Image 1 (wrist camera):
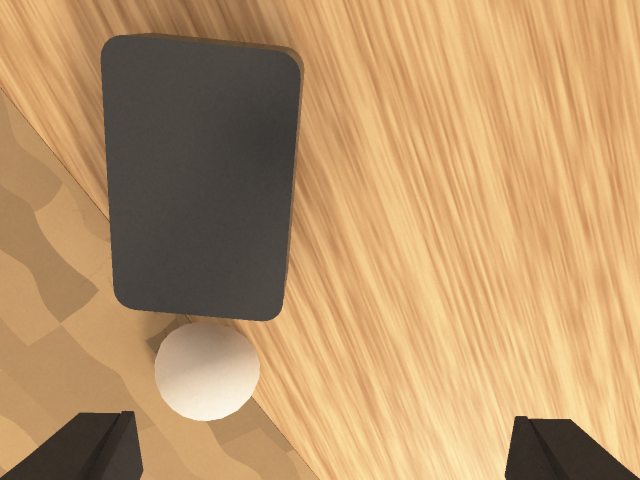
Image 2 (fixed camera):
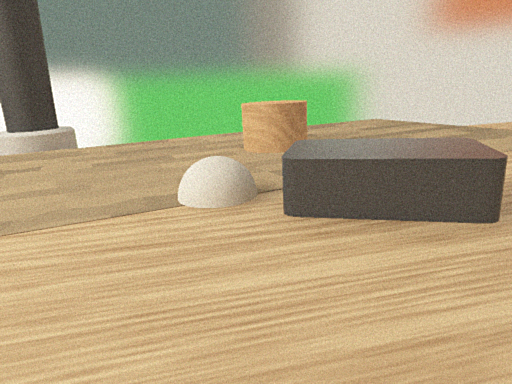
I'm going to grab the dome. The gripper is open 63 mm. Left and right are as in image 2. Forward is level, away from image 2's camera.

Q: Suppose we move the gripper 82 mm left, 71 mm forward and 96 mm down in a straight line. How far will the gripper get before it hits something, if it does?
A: All the way
